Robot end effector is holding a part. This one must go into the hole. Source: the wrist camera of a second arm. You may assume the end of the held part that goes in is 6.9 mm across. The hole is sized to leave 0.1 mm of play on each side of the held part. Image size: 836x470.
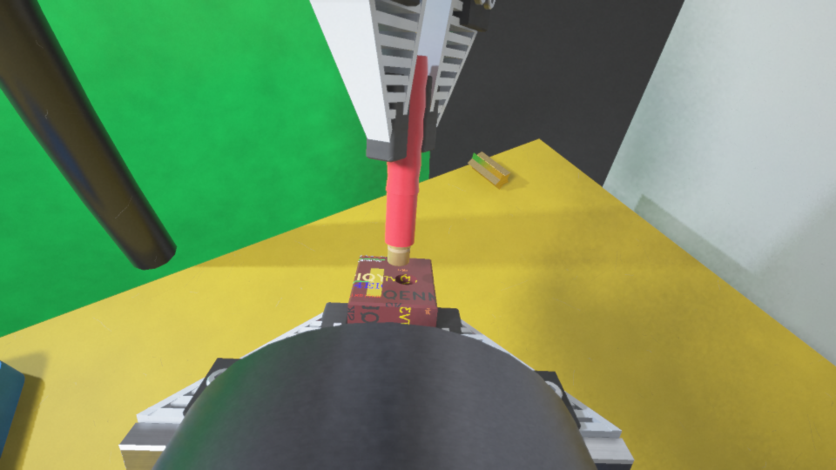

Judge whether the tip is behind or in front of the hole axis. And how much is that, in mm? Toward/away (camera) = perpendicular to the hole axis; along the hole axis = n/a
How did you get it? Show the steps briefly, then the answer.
Tip at (398, 261), hole at (405, 279)
Gap along the axis ≈ 5.5 mm
Pushed straight in, it lands at (397, 277)
Its miss has a component of 1.9 px away from the viewer
Scale that way ≈ 1.48 px/mm
Offset = 1.9 / 1.48 = 1.3 mm
Answer: Behind, 1.3 mm

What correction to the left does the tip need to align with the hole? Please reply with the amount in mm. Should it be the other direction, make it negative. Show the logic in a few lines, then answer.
Tip at (398, 261), hole at (405, 279)
Gap along the axis ≈ 5.5 mm
Pushed straight in, it lands at (397, 277)
Its miss has a component of 8.6 px to the left
Scale that way ≈ 3.16 px/mm
Offset = 8.6 / 3.16 = 2.7 mm
Answer: -2.7

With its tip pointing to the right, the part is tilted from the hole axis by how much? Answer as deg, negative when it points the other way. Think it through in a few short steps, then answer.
Tip at (398, 261)
30 mm back along its center line: (403, 166)
If it were straight, that would be at (403, 166)
The difference has a component of 0.0 px to the left
At about 3.5 px/mm, that's 0.0 / 3.5 = 0.0 mm
Its back end leans asin(0.0 / 30) = 0° that way
Answer: 0

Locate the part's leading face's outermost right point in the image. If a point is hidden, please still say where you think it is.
(409, 262)

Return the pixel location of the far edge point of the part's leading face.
(398, 256)

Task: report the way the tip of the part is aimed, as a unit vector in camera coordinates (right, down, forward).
[-0.07, 0.93, 0.37]
